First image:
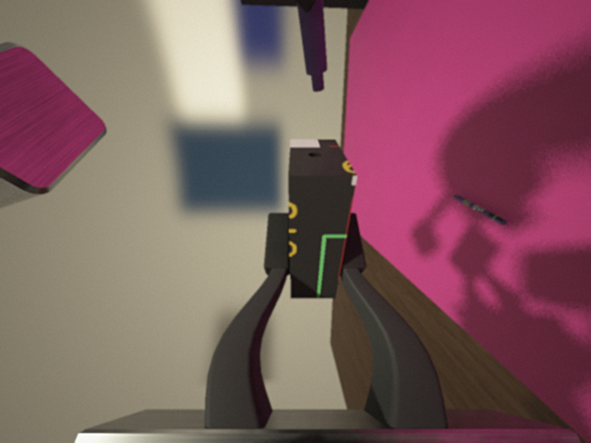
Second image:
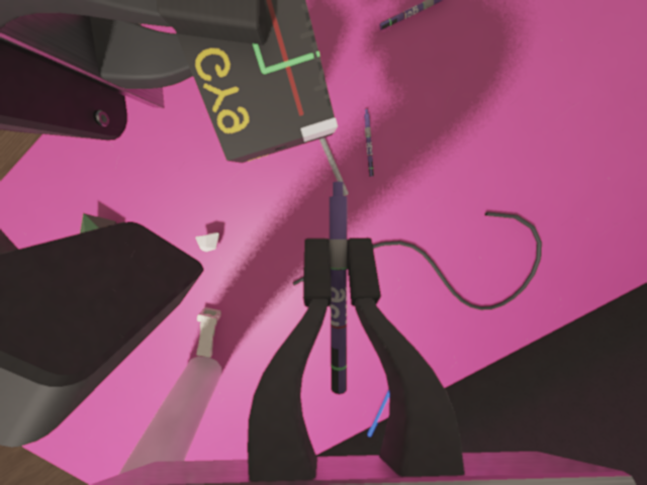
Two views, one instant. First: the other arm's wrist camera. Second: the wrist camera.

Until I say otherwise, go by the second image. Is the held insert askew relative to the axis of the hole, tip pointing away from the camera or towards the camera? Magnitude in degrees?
12 degrees away
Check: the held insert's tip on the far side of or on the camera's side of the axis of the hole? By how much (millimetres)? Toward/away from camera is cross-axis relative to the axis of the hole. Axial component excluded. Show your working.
The second image: tip at (337, 182), hole at (280, 147)
The first image: tip at (318, 89), hole at (314, 154)
Let g be the gap along the axis, d the offset away from the second image's camera, and s the offset to the right in the second image
s ≈ 14.1 mm
In the second image it looks 14.7 mm out along the axis: 0.99 g + 0.12 d - 0.01 s = 14.7
In the first image it looks 0.1 mm across the axis (right is positive): 1.0 d - 0.1 s = 0.1
Solving: g = 14.8 mm, d = 1.5 mm
=> 1.5 mm to the far side
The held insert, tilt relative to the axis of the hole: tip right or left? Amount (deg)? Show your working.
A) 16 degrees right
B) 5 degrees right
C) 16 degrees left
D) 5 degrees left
Tip at (337, 182)
50 mm back along its center line: (338, 328)
If it were straight, that would be at (371, 309)
The difference has a component of 37.2 px left
At about 2.72 px/mm, that's 37.2 / 2.72 = 13.7 mm
Its rear end leans asin(13.7 / 50) = 16° that way, so its tip points right
=> A
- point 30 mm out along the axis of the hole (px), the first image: (322, 4)
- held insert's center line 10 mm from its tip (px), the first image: (314, 47)
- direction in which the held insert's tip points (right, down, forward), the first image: [0.19, 0.61, 0.77]
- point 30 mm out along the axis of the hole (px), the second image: (310, 238)
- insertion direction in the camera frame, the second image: [-0.28, -0.92, -0.29]
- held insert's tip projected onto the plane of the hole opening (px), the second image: (325, 134)
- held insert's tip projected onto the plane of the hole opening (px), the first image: (315, 141)
